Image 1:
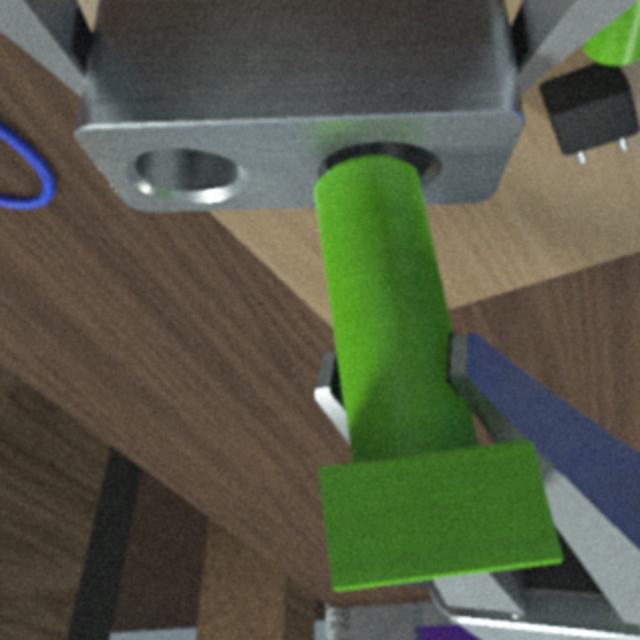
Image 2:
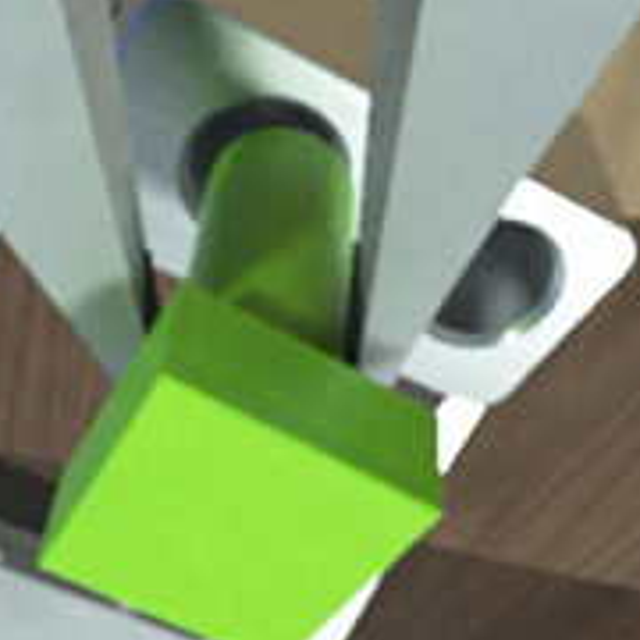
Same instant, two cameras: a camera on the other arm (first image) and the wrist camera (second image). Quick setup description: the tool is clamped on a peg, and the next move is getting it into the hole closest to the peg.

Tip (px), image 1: (364, 177)
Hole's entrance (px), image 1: (379, 171)
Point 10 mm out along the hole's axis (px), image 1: (381, 211)
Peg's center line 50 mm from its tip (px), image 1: (405, 399)
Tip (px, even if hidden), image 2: (282, 192)
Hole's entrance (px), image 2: (264, 177)
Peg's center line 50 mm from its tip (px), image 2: (252, 386)
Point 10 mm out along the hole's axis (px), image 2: (266, 213)
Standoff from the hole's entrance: 1.4 mm
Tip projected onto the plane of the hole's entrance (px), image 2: (282, 187)
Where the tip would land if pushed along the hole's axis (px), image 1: (364, 171)
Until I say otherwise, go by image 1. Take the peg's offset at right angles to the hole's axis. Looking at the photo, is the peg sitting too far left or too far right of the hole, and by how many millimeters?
Too far left, 3.4 mm
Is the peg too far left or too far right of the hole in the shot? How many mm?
Left, 3.4 mm
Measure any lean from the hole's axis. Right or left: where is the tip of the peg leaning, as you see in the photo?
left
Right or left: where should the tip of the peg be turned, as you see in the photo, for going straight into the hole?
right
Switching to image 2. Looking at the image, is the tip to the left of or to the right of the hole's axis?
Right
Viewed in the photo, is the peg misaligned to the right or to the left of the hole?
Right
